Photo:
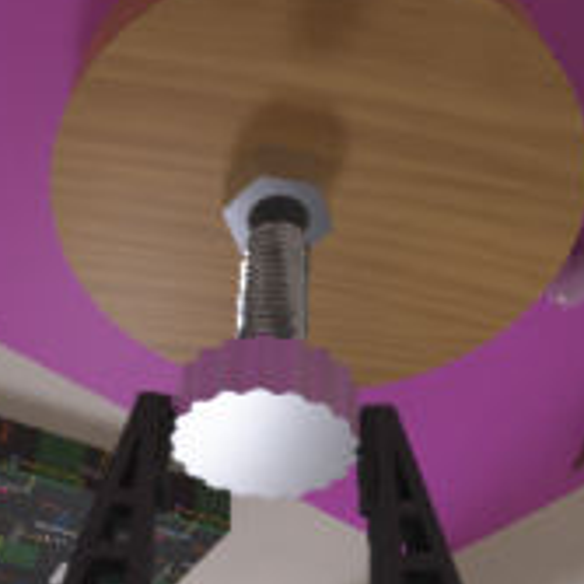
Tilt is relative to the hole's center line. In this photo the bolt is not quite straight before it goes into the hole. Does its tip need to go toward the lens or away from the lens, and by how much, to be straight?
Away from the lens, 3°

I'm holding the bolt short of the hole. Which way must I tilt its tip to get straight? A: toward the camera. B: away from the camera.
B

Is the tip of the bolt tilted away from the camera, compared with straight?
No

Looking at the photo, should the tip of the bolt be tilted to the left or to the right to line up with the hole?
To the left.

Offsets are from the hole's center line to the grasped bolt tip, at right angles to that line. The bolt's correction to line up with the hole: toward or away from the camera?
Away

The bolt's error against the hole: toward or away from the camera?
Toward

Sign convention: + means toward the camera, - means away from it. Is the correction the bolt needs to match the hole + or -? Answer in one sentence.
The correction is -.
